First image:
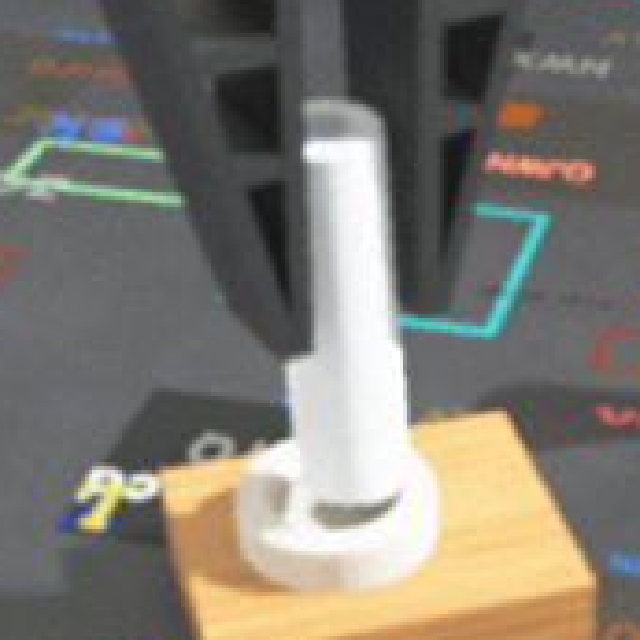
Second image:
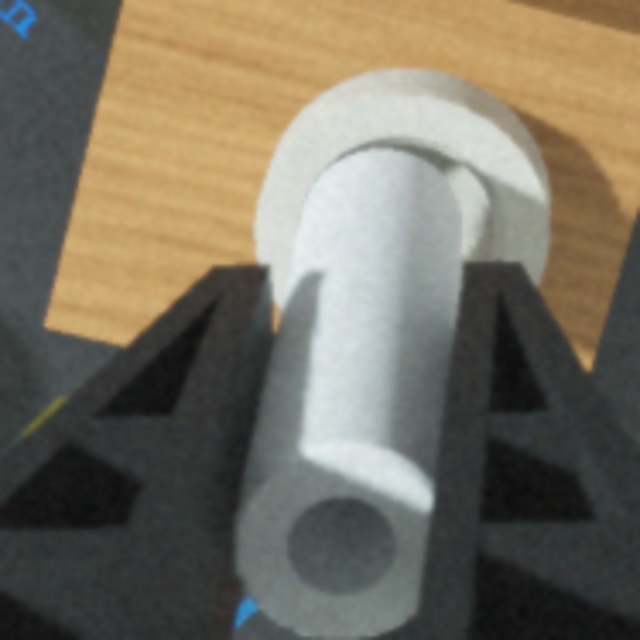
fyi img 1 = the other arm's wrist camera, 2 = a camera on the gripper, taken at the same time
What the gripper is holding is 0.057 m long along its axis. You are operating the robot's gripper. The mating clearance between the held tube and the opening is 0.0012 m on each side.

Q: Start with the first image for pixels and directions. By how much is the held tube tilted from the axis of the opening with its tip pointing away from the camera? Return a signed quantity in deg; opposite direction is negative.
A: 1

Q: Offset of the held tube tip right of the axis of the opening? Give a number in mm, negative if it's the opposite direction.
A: 2.9

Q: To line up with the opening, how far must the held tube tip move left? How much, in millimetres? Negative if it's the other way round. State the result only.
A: 2.9

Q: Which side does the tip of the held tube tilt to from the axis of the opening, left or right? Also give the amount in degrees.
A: right, 1 deg

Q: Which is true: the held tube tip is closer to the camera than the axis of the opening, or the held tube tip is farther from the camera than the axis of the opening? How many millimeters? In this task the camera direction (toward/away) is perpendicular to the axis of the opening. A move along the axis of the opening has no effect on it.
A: closer, 2.1 mm

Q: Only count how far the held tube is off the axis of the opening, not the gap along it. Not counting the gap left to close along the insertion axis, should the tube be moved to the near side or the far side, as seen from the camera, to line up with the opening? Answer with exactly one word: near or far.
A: far

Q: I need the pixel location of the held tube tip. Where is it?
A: (353, 471)

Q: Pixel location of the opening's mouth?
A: (335, 490)

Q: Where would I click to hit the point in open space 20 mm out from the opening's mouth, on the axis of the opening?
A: (327, 380)

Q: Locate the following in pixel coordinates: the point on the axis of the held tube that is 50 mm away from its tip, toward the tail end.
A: (326, 174)

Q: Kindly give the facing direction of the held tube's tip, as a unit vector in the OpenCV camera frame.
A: [-0.02, 0.78, 0.62]

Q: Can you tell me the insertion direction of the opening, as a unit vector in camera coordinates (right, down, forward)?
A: [-0.03, 0.80, 0.60]

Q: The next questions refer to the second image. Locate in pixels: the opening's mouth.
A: (402, 234)

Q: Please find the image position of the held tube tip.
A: (382, 225)

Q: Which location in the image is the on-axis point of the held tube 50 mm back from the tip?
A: (348, 494)

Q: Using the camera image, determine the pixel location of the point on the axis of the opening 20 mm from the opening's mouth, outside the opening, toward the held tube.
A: (388, 325)

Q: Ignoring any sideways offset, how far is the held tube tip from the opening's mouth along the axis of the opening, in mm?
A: 4.8 mm

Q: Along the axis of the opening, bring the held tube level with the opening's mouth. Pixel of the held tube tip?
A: (385, 205)

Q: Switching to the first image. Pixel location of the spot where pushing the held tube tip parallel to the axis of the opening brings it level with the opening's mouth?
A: (355, 497)

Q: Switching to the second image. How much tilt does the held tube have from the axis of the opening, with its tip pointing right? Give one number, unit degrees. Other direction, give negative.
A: -1
